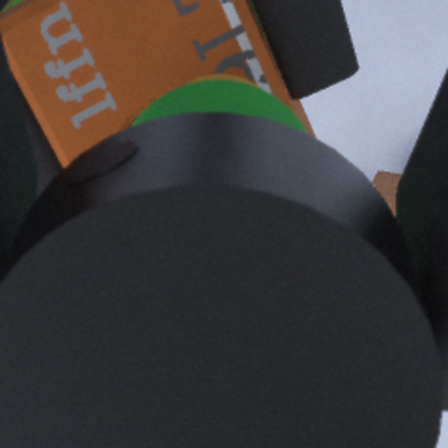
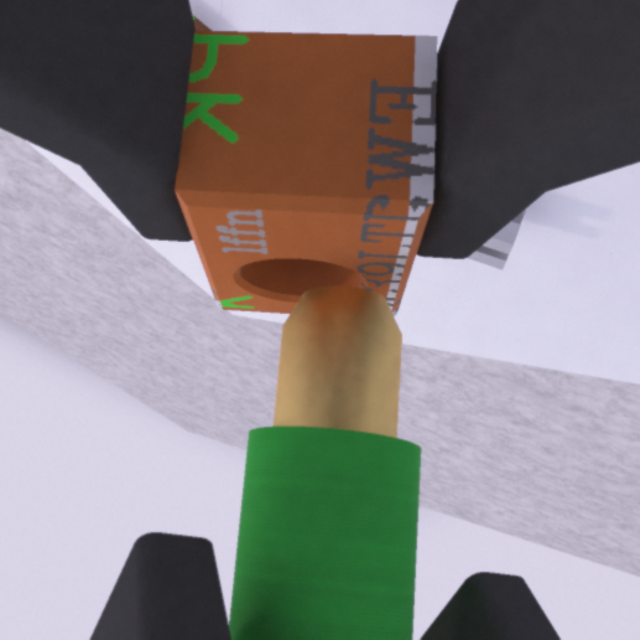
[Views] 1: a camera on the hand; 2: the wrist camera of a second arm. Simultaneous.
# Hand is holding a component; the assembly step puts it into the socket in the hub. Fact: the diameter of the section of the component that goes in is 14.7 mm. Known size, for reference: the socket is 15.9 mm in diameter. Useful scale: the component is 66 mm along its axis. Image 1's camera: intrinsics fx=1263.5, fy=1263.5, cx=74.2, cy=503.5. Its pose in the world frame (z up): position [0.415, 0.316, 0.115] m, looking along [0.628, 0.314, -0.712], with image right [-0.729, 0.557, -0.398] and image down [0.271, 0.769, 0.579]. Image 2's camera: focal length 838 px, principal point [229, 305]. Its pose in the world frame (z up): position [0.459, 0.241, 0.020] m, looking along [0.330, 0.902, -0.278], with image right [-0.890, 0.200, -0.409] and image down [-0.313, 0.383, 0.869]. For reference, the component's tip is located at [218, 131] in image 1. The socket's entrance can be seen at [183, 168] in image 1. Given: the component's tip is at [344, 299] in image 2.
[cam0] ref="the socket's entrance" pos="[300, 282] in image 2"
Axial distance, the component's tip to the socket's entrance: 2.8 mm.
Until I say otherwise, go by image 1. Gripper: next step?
Move the component 4 mm to the left and 5 mm further from the camera. Then guide it straight in.
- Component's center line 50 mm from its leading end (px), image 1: [205, 317]
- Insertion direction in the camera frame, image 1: [0.11, -0.53, 0.84]
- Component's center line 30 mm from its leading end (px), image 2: [325, 548]
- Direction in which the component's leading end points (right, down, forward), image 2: [0.11, -0.95, 0.28]
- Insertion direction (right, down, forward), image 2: [0.10, -0.95, 0.29]
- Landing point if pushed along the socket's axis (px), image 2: [345, 277]
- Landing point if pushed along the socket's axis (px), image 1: [218, 124]
